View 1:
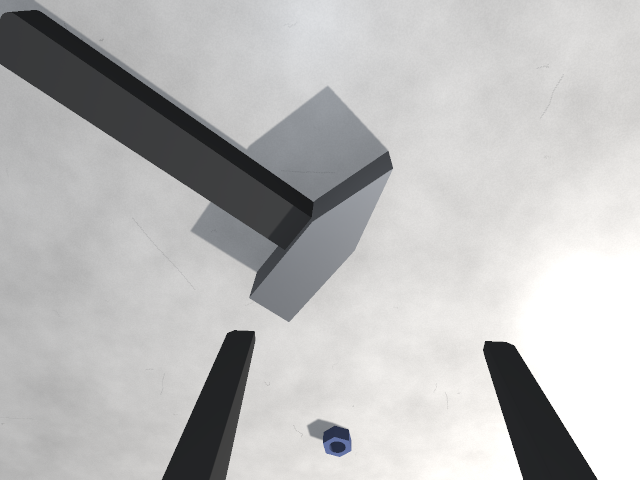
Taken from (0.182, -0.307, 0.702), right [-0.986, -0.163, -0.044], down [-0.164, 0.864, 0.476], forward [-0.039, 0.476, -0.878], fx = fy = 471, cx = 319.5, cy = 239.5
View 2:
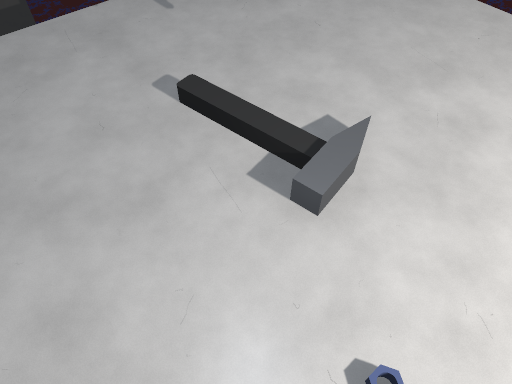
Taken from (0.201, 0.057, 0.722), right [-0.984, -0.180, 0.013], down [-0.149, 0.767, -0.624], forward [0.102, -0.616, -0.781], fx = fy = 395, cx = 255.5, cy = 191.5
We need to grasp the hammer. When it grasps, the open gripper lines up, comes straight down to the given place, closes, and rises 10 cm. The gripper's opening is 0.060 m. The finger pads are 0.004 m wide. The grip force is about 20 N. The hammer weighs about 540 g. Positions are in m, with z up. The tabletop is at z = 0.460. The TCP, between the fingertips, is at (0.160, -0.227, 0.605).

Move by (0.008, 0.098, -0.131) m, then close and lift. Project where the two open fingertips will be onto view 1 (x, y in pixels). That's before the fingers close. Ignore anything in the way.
(261, 316) and (360, 320)

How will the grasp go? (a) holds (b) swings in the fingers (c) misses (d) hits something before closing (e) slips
c

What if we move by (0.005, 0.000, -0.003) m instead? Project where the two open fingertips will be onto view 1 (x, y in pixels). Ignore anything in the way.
(240, 325) and (463, 334)

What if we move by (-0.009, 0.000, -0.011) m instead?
(293, 316) and (506, 325)

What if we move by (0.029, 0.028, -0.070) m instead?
(208, 267) and (351, 272)

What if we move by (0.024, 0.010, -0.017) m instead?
(182, 312) and (380, 320)

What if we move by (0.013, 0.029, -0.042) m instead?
(232, 315) and (394, 322)

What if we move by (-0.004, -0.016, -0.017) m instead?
(285, 254) and (500, 263)

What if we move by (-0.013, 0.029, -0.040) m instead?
(299, 330) and (463, 337)
